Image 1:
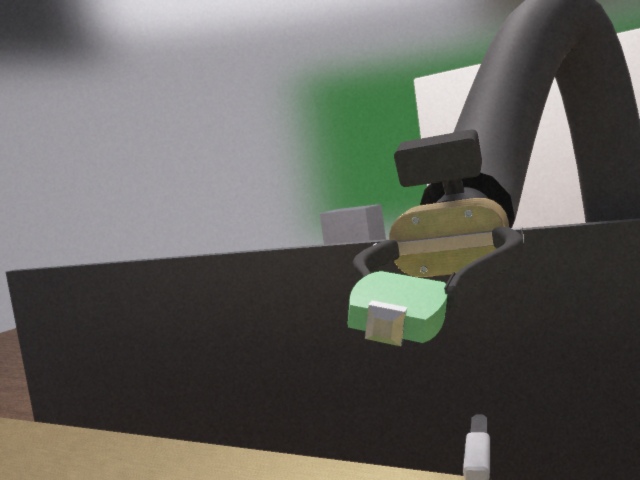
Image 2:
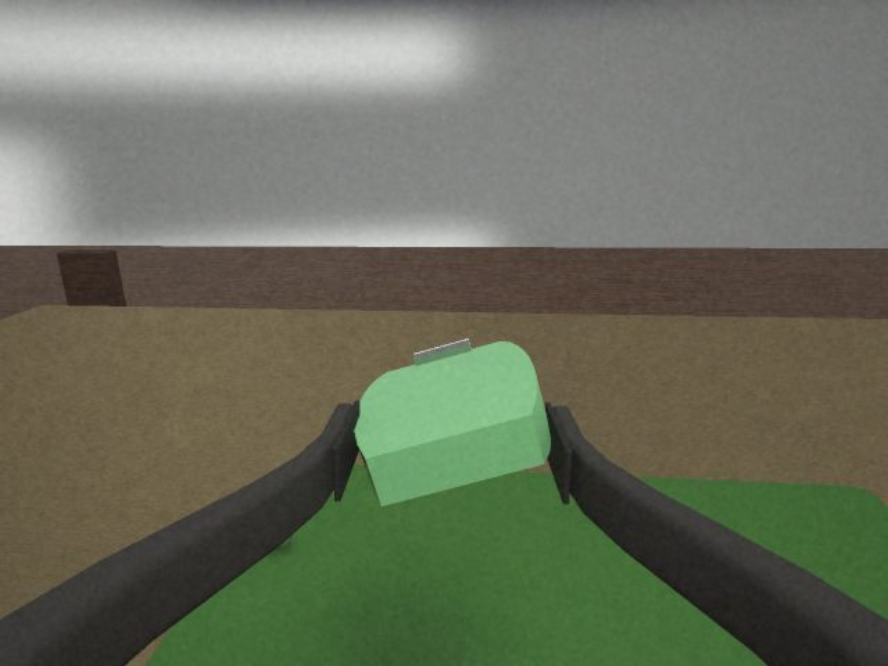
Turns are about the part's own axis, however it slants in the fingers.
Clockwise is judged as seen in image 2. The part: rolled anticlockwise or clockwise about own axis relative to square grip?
anticlockwise
